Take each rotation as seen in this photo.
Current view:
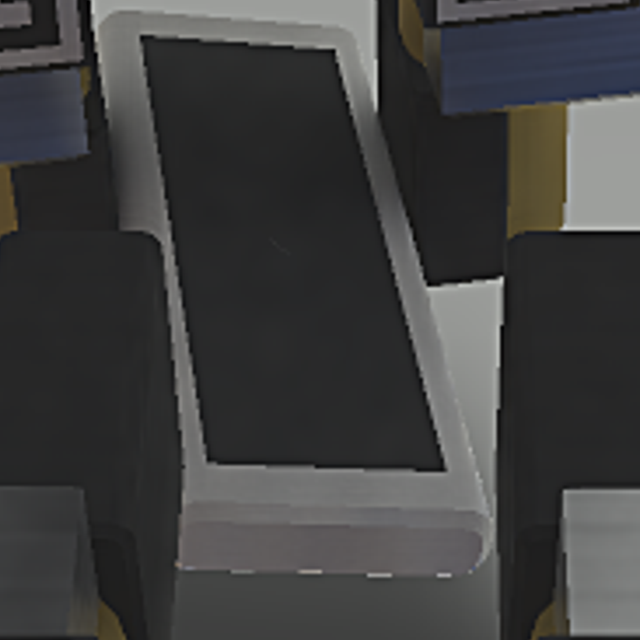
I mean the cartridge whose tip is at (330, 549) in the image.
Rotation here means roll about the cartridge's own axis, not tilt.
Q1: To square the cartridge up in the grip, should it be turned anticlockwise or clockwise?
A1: Anticlockwise
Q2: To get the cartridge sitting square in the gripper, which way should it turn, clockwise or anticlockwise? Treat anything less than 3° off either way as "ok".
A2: Anticlockwise
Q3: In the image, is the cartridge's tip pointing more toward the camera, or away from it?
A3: Toward
